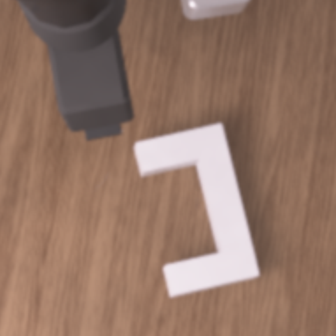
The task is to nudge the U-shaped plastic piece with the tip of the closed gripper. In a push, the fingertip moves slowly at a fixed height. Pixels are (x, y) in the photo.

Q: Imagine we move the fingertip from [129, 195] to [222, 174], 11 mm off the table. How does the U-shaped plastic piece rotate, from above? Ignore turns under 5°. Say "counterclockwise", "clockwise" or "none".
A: clockwise
